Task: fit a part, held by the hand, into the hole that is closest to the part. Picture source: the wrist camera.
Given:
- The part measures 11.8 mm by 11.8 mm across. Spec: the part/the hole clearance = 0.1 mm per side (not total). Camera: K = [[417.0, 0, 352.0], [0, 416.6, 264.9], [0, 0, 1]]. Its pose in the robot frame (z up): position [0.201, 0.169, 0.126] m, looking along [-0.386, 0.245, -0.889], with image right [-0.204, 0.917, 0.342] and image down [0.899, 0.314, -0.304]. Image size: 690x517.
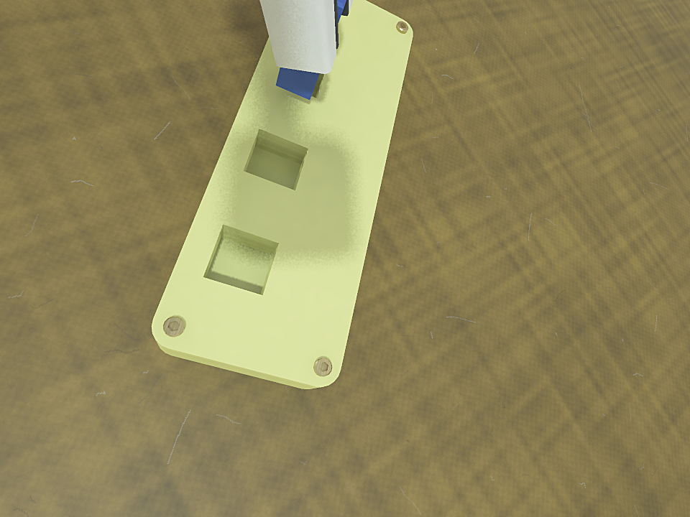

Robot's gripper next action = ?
Shift the part 2.1 mm to the right and 7.5 mm away from the viewer. Then push it straight in.

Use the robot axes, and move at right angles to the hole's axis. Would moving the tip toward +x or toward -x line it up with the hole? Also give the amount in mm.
-x, 7.5 mm

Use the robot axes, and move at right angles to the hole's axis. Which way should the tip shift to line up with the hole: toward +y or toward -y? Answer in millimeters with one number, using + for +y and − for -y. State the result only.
2.1

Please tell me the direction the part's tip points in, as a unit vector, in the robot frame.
[-0.02, 0.01, -1.00]

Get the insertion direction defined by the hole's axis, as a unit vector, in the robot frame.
[0.00, 0.00, -1.00]

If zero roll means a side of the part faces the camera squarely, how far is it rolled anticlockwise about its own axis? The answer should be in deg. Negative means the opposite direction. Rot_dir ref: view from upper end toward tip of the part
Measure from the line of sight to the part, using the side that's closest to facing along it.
-2
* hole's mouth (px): [304, 78]
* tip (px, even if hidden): [297, 81]
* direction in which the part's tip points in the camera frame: [-0.33, 0.29, 0.90]
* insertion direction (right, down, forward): [-0.34, 0.30, 0.89]
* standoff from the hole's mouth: 5.1 mm
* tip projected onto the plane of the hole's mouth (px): [293, 91]
